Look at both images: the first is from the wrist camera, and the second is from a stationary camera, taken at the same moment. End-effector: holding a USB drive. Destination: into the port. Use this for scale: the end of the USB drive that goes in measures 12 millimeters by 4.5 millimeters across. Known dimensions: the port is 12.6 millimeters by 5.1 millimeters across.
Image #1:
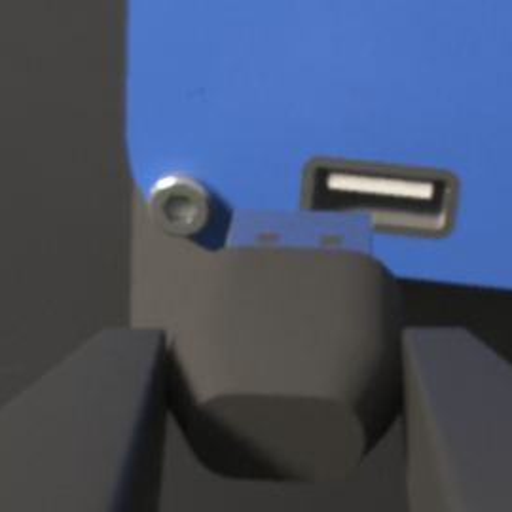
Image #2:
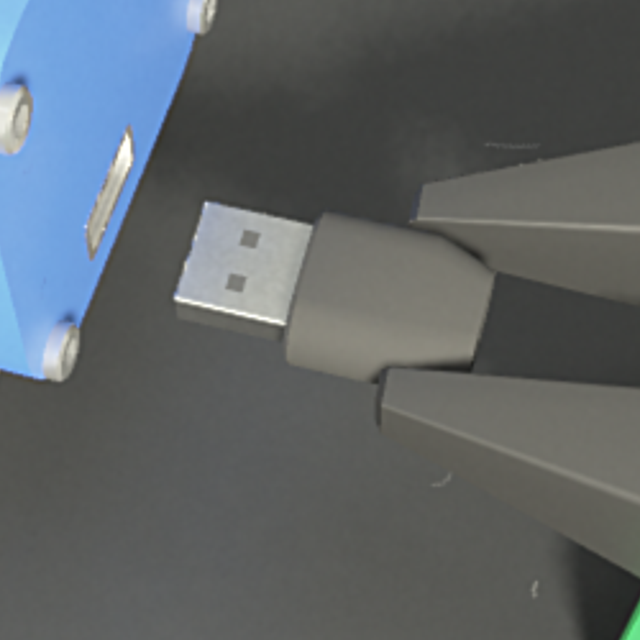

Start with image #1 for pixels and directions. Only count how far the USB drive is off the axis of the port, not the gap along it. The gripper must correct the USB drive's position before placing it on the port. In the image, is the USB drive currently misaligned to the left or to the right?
To the left
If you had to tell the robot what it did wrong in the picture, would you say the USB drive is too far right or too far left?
I'd say it's too far left.
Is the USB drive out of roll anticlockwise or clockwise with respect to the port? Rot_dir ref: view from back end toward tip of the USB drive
Anticlockwise
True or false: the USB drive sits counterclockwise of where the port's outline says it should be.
True.
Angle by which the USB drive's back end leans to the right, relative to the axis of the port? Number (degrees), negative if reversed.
2
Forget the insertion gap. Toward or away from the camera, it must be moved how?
Away from the camera
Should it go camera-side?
No.
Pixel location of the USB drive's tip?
(303, 233)
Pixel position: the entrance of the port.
(378, 197)
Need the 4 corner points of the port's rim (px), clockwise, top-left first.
(314, 165), (449, 180), (442, 229), (309, 215)
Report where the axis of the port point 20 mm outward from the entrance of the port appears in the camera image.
(368, 299)
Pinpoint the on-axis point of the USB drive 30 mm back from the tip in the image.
(276, 430)
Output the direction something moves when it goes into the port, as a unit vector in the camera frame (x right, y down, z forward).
[0.10, -0.47, 0.88]
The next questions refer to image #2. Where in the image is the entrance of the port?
(110, 192)
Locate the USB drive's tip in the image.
(191, 259)
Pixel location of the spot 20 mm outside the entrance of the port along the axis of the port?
(290, 236)
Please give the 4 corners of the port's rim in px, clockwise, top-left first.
(127, 132), (131, 159), (92, 253), (88, 226)
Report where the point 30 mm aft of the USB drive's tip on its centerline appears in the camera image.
(472, 323)
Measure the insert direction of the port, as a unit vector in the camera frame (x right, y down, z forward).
[-0.96, -0.24, 0.12]
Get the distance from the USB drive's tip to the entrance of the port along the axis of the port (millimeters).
11.1 mm
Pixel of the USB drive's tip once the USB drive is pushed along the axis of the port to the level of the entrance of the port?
(90, 234)
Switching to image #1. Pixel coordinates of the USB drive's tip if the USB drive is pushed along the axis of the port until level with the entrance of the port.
(314, 181)
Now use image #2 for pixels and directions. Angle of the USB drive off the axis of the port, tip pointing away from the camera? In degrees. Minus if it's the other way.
-1
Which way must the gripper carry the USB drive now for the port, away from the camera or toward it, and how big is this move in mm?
Away from the camera, 4.0 mm.
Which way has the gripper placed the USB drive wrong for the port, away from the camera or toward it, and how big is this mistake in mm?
Toward the camera, 4.0 mm.
